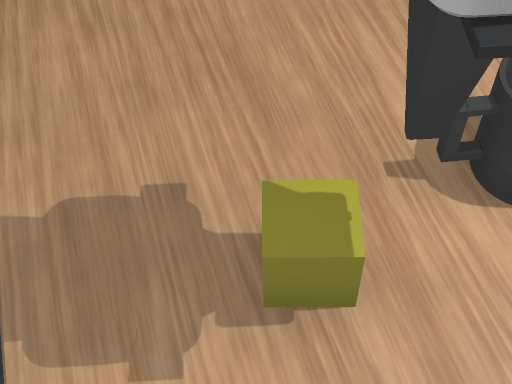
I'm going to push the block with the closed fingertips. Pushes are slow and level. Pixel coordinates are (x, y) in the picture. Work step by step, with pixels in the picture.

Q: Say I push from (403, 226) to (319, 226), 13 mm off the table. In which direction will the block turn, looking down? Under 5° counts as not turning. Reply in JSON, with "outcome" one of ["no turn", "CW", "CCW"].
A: Center of mass: (309, 244)
Looking along the push, its line passes 23 mm right of the center of mass.
Pushing on the right turns it counterclockwise.
Answer: {"outcome": "CCW"}
